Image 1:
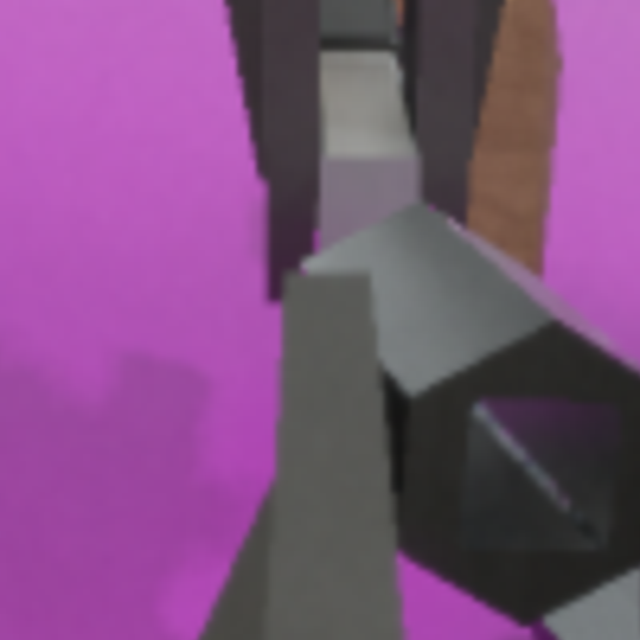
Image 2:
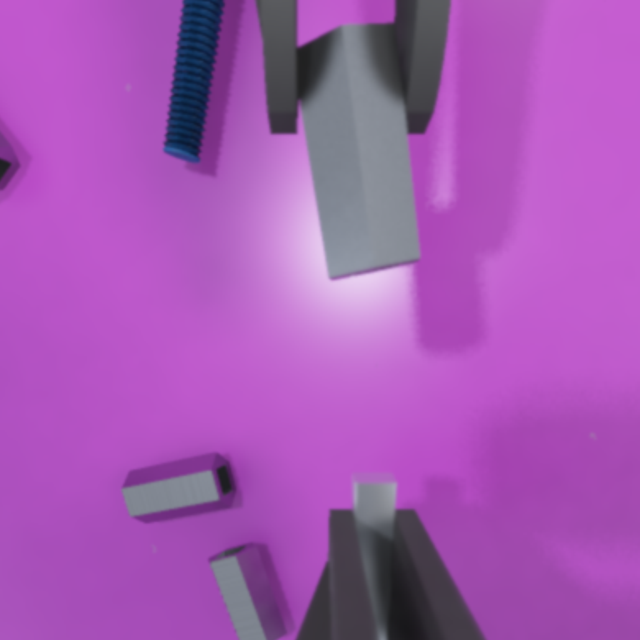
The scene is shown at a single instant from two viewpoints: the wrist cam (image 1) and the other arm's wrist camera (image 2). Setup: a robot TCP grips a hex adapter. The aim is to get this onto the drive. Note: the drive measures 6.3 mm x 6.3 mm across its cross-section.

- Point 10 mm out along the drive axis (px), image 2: (376, 411)
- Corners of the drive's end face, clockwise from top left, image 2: (352, 472), (392, 472), (397, 482), (354, 482)
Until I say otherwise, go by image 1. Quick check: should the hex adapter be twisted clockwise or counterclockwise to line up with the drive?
counterclockwise
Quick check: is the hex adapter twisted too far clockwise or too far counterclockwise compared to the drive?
clockwise
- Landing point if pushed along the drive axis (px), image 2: (366, 477)
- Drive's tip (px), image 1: (369, 205)
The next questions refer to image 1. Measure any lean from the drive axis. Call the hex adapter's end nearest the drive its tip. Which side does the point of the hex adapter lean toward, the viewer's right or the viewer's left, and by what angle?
The viewer's left, 10.9°
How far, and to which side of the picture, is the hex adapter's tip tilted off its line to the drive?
10.9° to the left
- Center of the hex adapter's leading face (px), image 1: (407, 330)
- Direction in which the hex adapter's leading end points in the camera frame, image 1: [-0.20, -0.33, 0.92]
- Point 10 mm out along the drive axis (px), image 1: (374, 243)
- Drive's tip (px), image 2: (374, 477)
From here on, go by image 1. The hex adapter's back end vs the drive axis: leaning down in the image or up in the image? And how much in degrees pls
Up, 0.9°
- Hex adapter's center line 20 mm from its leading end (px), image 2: (349, 93)
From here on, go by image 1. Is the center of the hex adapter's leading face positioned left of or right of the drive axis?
Right
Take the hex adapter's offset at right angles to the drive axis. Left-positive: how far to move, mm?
1.2 mm
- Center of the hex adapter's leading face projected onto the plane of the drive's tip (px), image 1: (388, 206)
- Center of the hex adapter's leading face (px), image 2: (373, 271)
